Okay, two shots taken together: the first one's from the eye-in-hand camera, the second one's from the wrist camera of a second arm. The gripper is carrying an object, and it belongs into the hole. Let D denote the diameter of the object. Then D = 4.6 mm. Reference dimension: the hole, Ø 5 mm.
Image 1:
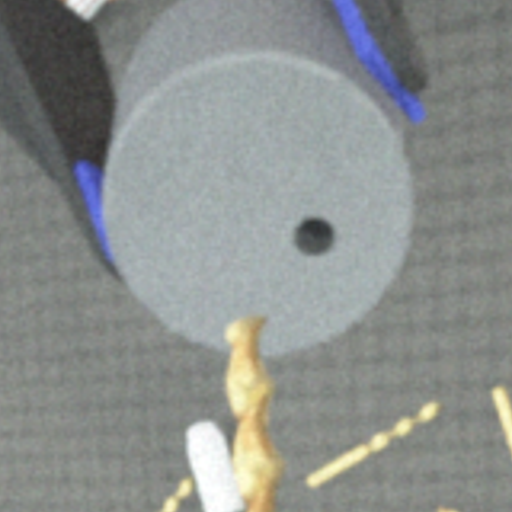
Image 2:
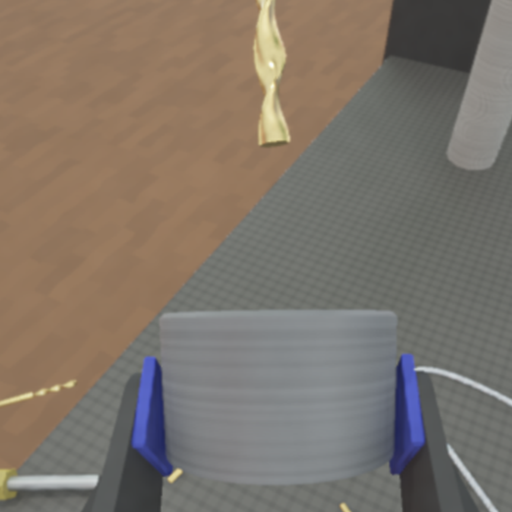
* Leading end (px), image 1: (246, 327)
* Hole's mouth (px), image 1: (314, 239)
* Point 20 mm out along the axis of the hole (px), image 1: (322, 333)
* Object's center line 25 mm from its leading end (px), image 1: (262, 490)
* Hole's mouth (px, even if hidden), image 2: (254, 314)
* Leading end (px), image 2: (274, 144)
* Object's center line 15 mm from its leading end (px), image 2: (269, 36)
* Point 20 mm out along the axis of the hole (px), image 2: (252, 194)
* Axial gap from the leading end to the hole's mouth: 25.0 mm
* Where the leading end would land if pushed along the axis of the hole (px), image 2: (276, 313)
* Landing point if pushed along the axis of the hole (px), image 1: (246, 206)
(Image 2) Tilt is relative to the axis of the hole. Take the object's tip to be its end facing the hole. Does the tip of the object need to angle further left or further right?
Further left
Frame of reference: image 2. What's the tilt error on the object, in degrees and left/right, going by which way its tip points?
2.1° right
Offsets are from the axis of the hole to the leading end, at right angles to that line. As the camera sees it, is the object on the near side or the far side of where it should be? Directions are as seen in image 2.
the near side
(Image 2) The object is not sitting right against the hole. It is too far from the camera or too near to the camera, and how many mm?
Too near to the camera, by 8.5 mm.
